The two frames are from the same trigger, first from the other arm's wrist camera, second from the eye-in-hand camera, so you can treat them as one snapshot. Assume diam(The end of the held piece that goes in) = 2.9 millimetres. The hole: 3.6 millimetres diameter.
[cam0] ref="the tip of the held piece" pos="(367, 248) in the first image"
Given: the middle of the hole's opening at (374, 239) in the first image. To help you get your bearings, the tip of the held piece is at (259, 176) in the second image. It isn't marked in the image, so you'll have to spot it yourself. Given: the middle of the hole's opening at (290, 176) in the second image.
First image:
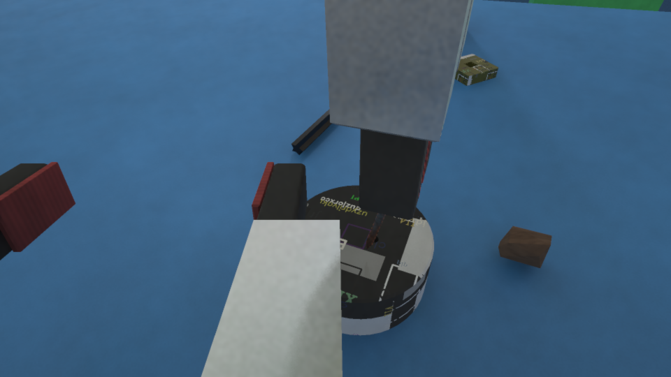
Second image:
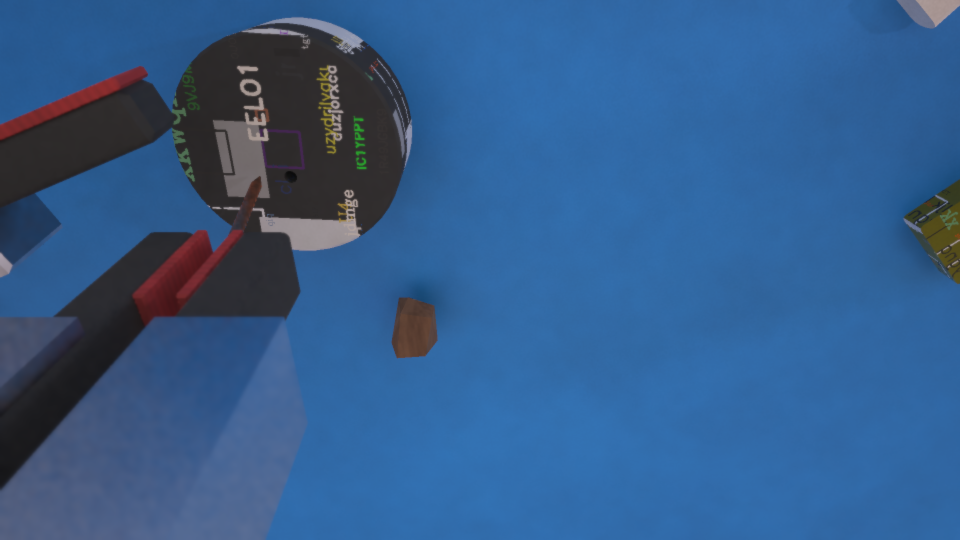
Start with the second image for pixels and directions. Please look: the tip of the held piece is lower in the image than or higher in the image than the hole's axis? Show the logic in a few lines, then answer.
Tip at (259, 176), hole at (290, 176)
Gap along the axis ≈ 2.5 mm
Pushed straight in, it lands at (262, 173)
Its miss has a component of 3.6 px up in the image
Scale that way ≈ 3.43 px/mm
Offset = 3.6 / 3.43 = 1.0 mm
Answer: Higher
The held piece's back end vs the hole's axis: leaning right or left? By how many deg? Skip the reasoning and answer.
Right, 4°
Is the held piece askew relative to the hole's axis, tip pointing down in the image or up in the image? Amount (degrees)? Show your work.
Tip at (259, 176)
20 mm back along its center line: (241, 220)
If it were straight, that would be at (231, 205)
The difference has a component of 15.8 px down in the image
At about 3.8 px/mm, that's 15.8 / 3.8 = 4.2 mm
Its back end leans asin(4.2 / 20) = 12° that way, so its tip points up in the image
Answer: Up, 12°
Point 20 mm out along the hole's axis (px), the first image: (376, 205)
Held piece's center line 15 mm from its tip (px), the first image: (377, 224)
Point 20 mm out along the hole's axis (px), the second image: (266, 205)
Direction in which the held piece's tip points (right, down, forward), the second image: [-0.07, -0.68, 0.73]
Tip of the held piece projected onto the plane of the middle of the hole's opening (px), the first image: (366, 252)
